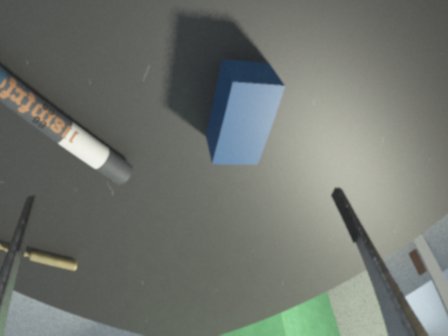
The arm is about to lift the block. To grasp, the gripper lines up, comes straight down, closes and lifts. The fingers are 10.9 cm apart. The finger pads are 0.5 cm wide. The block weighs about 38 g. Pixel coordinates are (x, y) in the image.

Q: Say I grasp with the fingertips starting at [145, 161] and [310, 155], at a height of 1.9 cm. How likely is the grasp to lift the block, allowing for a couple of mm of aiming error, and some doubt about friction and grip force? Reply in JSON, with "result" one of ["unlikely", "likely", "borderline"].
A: {"result": "borderline"}
